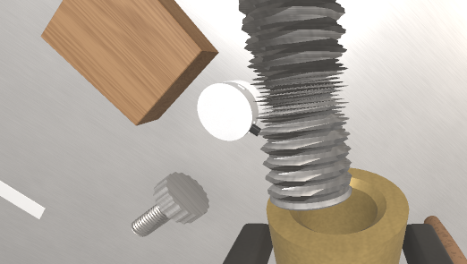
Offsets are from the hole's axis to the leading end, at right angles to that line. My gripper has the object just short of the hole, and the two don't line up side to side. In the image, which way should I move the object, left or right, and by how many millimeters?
Right, 6.3 mm
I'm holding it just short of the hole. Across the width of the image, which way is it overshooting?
To the left.
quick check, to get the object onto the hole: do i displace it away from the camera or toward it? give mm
away from the camera, 2.6 mm
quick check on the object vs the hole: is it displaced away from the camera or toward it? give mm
toward the camera, 2.6 mm
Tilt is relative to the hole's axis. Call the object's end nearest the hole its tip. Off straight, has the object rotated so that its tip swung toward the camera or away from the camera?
Toward the camera
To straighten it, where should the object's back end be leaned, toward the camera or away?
It should be leaned toward the camera.
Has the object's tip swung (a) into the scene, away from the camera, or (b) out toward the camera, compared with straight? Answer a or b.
b
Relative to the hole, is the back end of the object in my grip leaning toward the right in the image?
No
